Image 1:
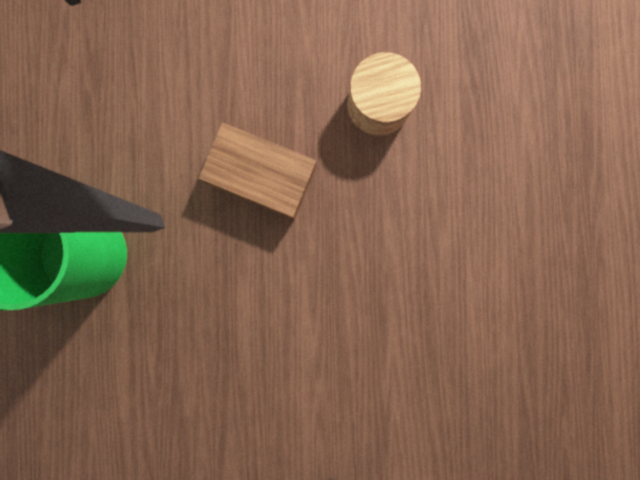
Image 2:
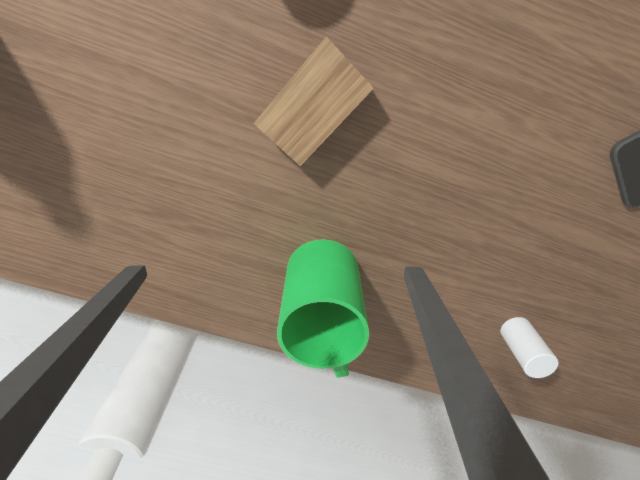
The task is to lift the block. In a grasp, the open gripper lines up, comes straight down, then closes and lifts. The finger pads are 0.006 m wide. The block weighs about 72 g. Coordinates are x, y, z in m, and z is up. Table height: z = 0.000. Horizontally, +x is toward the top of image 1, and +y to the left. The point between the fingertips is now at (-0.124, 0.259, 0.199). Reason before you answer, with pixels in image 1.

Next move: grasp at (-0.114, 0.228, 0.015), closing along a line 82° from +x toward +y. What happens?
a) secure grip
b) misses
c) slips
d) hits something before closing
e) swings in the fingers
Open fingertips: (183, 158) and (307, 175)
Their height above the table: 0.015 m
Way in: a finger hits the block at (312, 170).
Answer: d
